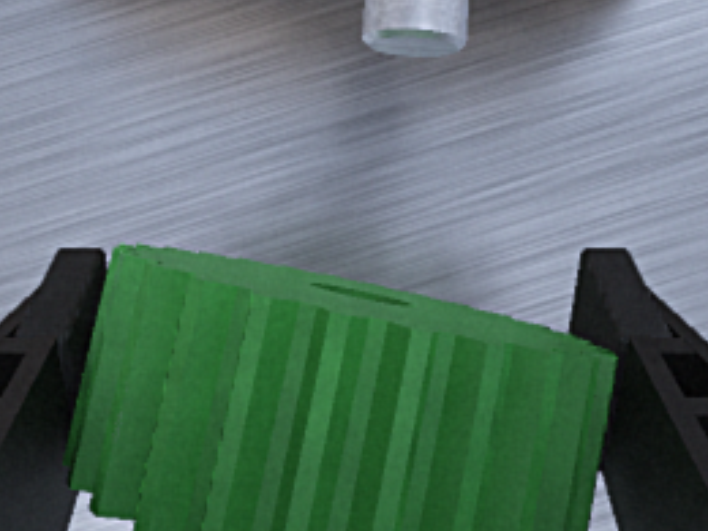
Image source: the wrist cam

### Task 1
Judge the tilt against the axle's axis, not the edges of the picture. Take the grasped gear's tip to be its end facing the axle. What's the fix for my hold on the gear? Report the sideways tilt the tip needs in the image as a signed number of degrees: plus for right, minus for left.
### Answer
-8°
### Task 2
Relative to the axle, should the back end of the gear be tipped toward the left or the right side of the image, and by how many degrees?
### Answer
Toward the right side, 8 degrees
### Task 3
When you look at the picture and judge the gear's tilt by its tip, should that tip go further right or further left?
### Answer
The tip should go further left.
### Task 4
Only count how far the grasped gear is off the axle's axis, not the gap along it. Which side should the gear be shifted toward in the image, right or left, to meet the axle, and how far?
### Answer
Right, 3.9 mm
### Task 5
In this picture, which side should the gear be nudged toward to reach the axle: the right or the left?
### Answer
It should be nudged toward the right.
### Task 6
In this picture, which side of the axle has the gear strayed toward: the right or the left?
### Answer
It has strayed toward the left.
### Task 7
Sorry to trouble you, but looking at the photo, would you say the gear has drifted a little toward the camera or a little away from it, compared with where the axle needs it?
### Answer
away
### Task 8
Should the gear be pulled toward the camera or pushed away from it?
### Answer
pulled
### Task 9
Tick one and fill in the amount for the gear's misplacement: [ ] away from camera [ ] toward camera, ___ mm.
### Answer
Away from camera, 2.4 mm
